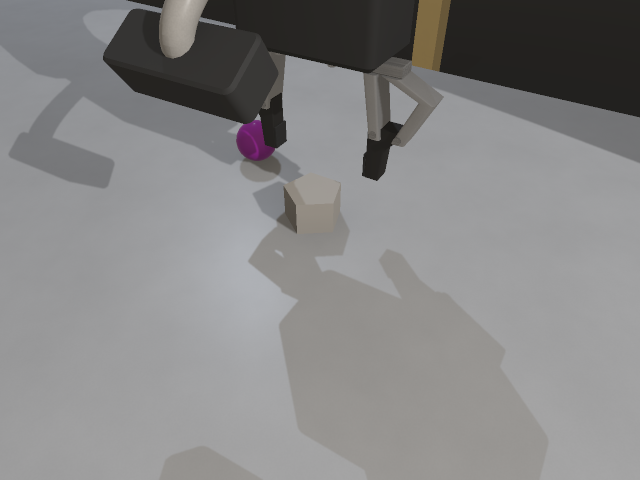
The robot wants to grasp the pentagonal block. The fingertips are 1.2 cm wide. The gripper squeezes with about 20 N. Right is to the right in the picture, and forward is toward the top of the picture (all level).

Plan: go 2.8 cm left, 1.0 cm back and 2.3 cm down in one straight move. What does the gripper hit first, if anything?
The pentagonal block
